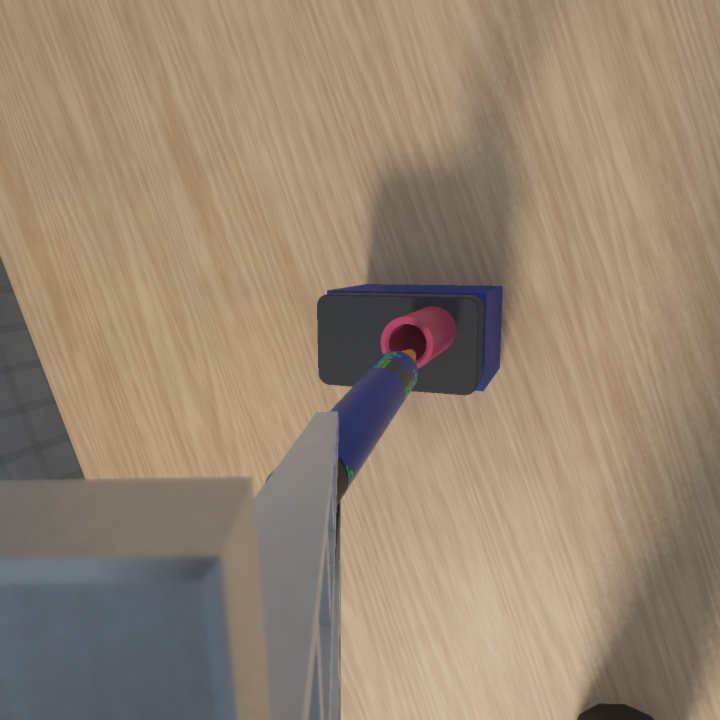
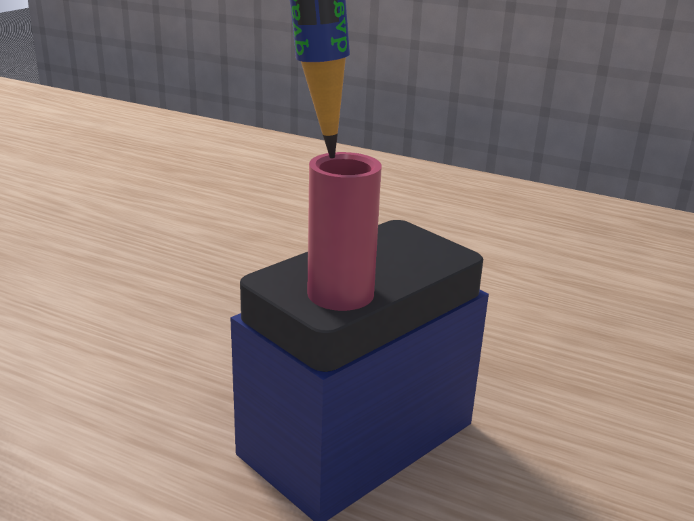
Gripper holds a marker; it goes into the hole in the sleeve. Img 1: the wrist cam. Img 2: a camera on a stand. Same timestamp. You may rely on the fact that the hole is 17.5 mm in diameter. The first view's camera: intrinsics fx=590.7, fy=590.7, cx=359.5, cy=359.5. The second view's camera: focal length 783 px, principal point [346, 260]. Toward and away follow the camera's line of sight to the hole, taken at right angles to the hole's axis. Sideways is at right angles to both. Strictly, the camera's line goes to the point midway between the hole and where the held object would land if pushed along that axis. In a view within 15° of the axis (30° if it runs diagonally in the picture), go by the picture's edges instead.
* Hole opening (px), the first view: [406, 343]
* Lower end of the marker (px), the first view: [413, 350]
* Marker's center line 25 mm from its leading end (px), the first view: [401, 366]
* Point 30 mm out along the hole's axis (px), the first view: [385, 355]
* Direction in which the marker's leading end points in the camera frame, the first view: [0.28, -0.27, 0.92]
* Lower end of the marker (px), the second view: [332, 157]
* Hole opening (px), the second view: [345, 164]
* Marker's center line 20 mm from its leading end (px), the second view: [326, 98]
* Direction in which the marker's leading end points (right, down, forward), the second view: [0.08, 0.90, 0.43]
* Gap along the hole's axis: 2.7 mm
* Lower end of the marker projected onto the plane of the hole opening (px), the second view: [332, 165]
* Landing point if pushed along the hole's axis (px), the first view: [415, 349]
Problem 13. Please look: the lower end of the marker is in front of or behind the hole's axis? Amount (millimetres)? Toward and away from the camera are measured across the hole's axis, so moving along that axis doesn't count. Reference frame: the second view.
1.3 mm in front
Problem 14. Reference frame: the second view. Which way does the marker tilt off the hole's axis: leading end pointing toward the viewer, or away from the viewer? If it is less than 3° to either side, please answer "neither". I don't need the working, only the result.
neither
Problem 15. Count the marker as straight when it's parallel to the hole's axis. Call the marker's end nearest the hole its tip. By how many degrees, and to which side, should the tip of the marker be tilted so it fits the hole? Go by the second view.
6.6° to the left
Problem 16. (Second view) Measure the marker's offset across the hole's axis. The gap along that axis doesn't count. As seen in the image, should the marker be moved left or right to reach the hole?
Right
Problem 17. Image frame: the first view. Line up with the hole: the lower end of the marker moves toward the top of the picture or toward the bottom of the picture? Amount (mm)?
4.0 mm up
